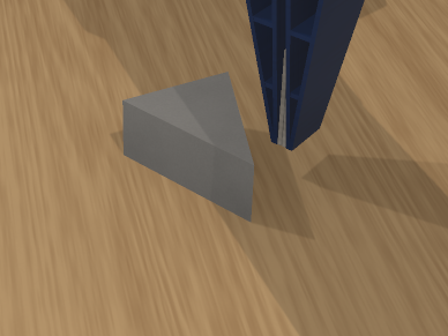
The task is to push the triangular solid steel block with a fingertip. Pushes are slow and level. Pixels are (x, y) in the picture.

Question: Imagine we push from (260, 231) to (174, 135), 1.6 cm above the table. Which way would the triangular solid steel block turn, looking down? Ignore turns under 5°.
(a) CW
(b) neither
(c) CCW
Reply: b
